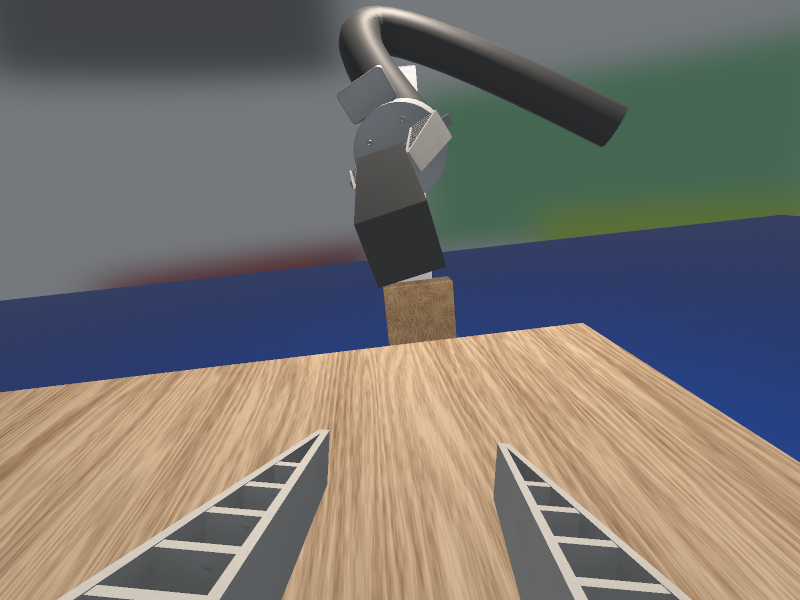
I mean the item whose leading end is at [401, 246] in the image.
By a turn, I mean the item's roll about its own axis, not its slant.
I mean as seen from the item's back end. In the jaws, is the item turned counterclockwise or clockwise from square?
counterclockwise

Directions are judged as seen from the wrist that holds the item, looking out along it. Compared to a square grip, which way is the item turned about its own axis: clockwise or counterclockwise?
counterclockwise

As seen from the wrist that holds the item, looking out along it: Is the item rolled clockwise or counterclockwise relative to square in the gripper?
counterclockwise
